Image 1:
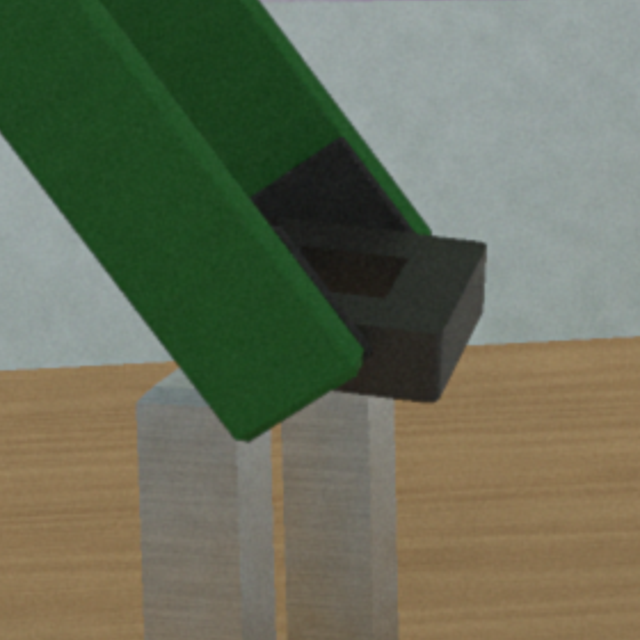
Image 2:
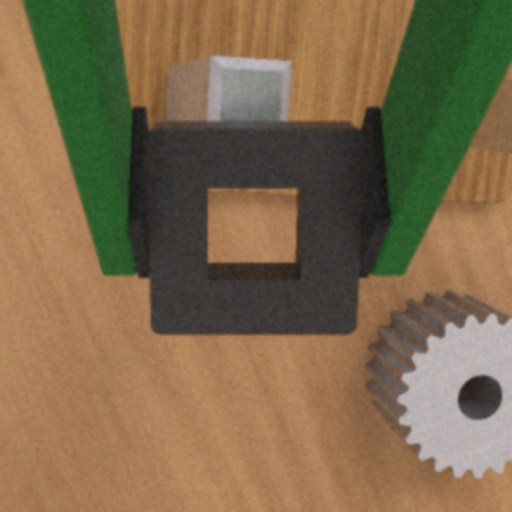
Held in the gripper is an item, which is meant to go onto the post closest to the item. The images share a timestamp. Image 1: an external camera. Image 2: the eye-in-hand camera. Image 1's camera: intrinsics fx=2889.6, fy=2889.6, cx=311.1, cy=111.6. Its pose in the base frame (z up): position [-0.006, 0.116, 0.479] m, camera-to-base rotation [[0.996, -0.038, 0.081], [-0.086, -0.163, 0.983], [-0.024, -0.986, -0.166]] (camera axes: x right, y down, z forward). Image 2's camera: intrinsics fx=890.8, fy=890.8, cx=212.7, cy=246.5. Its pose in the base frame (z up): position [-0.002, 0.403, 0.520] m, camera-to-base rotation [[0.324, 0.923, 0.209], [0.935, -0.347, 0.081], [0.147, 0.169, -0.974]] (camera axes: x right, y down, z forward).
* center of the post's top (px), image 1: (202, 378)
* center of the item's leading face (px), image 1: (340, 340)
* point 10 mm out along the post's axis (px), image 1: (200, 290)
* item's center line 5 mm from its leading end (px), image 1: (342, 297)
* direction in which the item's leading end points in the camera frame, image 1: [-0.03, 0.94, 0.33]
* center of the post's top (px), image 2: (251, 100)
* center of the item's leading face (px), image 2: (252, 220)
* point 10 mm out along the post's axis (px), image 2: (266, 101)
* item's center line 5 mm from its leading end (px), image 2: (253, 229)
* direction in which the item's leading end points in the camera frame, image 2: [0.00, -0.26, 0.96]
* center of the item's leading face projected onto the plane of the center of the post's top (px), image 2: (245, 215)
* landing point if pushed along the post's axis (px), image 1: (341, 386)
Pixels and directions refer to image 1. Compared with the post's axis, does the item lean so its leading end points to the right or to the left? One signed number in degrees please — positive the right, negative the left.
-3
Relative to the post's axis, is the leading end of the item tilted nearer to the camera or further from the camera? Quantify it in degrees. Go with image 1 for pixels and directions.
10° further
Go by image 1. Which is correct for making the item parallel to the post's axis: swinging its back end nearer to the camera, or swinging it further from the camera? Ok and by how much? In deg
10° further
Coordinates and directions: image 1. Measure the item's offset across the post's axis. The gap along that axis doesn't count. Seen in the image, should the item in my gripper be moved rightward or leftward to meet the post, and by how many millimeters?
Leftward, 15.1 mm
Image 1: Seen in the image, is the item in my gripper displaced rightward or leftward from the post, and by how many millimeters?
Rightward, 15.1 mm
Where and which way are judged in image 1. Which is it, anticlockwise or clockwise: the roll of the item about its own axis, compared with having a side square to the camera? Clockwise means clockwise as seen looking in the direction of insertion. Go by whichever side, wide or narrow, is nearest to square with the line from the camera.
clockwise
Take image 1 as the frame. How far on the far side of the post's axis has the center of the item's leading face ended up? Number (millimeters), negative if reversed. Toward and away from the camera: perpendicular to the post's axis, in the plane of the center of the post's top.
-4.9
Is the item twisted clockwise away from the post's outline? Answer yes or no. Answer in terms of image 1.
No
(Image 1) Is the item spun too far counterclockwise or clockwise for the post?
Counterclockwise
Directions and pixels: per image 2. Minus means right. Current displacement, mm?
0.7 mm
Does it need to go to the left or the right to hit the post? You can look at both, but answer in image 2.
right
